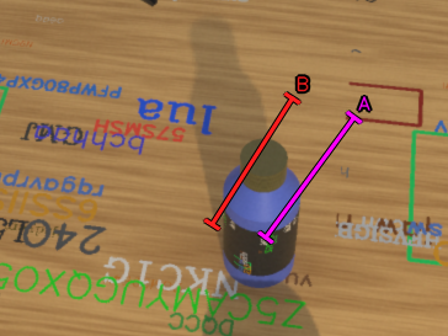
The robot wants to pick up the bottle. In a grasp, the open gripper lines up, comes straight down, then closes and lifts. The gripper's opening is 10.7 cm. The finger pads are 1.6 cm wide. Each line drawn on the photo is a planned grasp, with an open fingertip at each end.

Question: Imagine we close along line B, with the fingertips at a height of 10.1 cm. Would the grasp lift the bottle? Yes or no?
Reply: Yes
